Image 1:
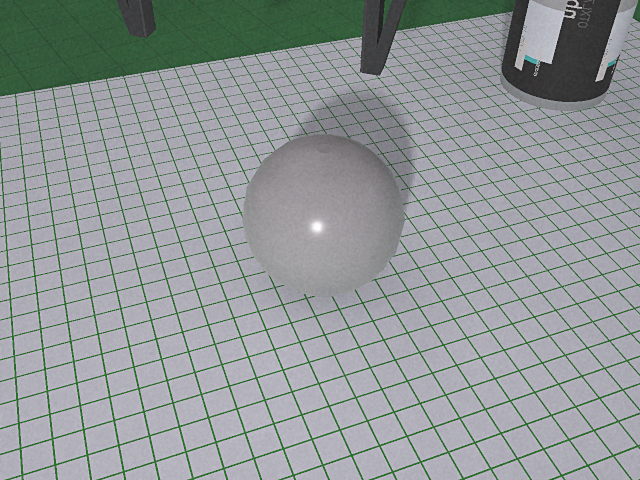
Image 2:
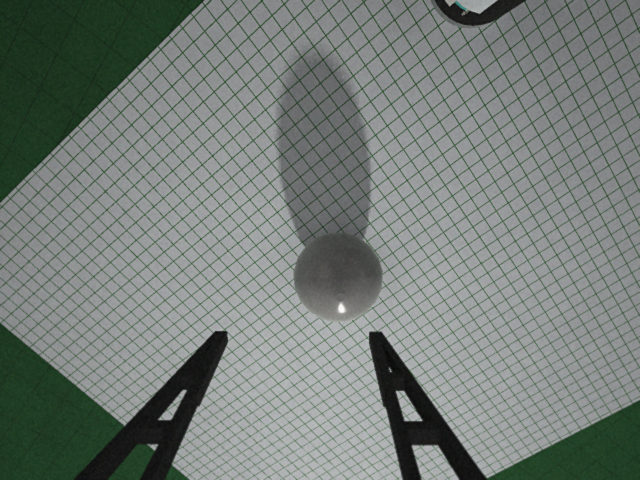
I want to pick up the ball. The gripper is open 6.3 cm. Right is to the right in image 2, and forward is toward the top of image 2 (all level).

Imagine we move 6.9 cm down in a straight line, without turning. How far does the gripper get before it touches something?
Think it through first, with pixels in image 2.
Path of the gripper's tip: (298, 336) to (305, 274)
Height above the table: 8.5 cm to 1.6 cm
After 3.4 cm, a finger hits the ball at (361, 297).
Answer: About 3.4 cm
